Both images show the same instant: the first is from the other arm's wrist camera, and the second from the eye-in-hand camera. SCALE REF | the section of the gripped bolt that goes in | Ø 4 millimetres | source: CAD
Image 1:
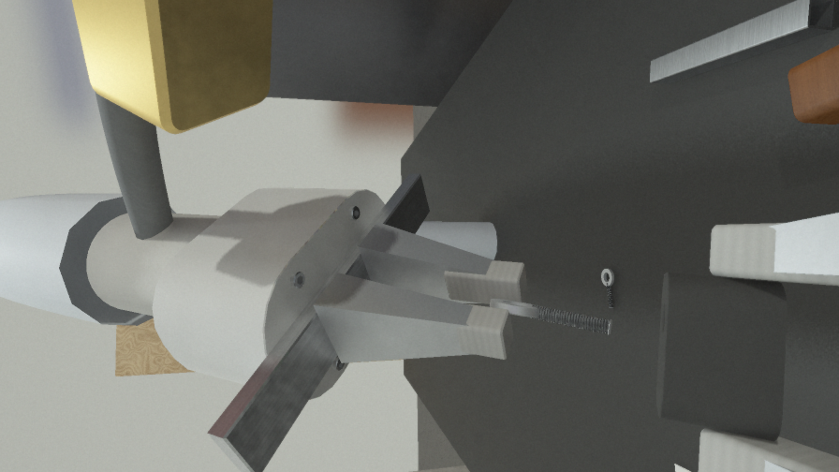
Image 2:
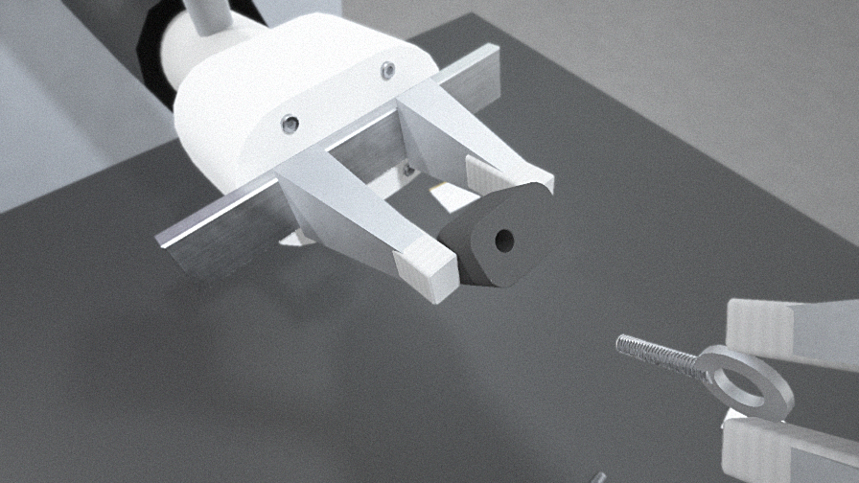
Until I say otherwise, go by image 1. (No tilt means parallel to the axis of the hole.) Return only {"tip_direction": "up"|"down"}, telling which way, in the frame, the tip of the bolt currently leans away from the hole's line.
{"tip_direction": "down"}
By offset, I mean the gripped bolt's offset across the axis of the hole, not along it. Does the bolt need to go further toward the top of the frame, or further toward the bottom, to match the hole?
Further toward the top
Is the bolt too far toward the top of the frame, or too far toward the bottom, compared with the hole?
Too far toward the bottom
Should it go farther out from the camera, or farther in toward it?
Farther in toward the camera, 32.0 mm.
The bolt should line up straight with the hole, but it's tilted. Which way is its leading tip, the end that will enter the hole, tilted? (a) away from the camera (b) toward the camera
b
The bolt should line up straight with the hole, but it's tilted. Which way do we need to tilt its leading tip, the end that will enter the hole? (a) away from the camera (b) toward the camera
a
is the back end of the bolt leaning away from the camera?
yes
